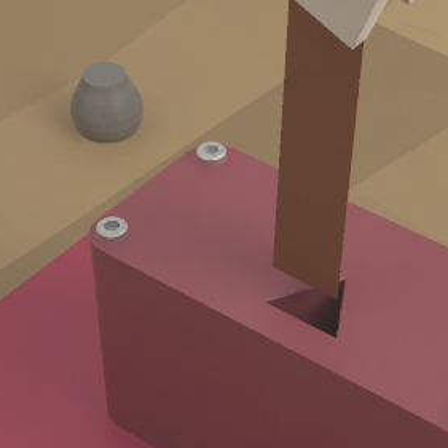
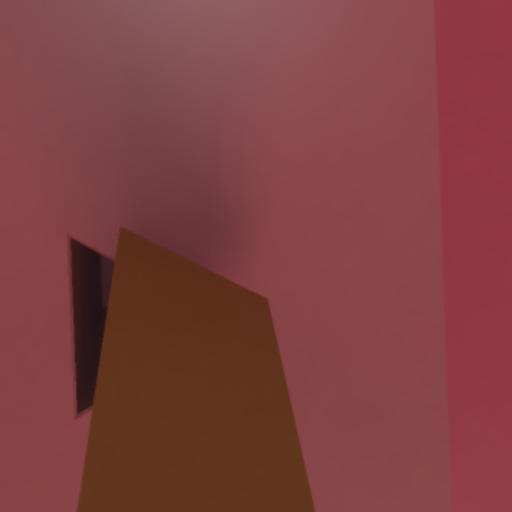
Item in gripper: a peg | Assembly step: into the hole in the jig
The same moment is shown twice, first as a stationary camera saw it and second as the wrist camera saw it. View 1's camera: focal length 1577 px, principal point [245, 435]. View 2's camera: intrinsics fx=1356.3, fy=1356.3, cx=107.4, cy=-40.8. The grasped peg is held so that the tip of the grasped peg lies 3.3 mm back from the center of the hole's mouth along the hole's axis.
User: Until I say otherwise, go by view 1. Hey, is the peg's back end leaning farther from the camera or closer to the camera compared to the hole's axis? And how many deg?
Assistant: 1° closer
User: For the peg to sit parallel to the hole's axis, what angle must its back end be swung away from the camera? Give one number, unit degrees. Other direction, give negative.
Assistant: 1
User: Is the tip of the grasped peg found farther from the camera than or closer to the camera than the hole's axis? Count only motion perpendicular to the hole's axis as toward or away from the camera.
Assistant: farther
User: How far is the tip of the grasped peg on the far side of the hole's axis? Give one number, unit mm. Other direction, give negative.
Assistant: 5.7
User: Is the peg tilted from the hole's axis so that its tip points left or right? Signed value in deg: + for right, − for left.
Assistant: -3
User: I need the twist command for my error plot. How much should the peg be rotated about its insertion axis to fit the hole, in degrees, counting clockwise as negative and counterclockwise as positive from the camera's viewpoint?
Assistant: -2°
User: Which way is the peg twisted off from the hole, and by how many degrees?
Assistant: Counterclockwise, 2°
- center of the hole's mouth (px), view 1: [315, 305]
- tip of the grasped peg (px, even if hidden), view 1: [317, 273]
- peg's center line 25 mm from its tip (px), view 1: [326, 170]
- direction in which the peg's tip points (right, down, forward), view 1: [-0.03, 0.68, 0.73]
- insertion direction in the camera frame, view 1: [0.01, 0.69, 0.72]
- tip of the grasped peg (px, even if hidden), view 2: [172, 302]
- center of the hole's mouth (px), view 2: [124, 325]
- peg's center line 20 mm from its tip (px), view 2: [172, 381]
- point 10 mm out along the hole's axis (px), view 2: [119, 358]
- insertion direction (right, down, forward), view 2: [0.06, -0.02, 1.00]
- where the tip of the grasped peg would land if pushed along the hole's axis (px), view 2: [173, 293]
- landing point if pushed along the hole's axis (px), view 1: [317, 286]
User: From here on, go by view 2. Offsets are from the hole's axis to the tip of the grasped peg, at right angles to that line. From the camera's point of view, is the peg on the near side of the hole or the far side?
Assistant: The near side.
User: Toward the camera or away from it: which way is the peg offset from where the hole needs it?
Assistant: Toward
